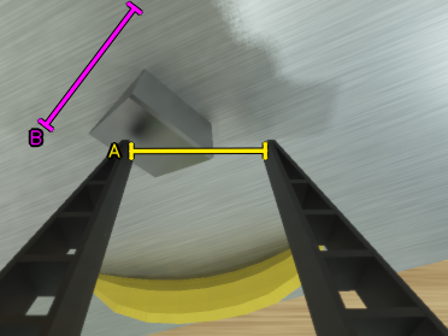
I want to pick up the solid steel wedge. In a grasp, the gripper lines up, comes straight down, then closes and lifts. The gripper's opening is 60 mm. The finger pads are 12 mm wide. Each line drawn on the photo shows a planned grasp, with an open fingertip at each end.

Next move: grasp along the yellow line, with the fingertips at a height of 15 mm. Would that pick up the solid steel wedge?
No.
